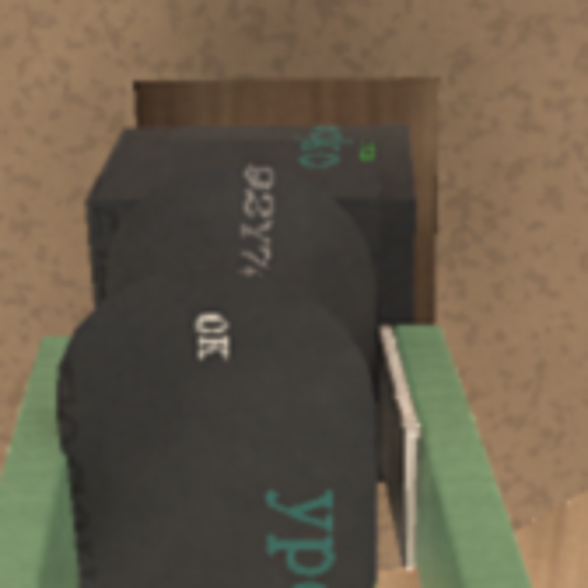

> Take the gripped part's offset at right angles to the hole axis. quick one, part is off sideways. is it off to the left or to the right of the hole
to the left

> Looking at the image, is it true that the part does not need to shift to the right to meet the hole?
No
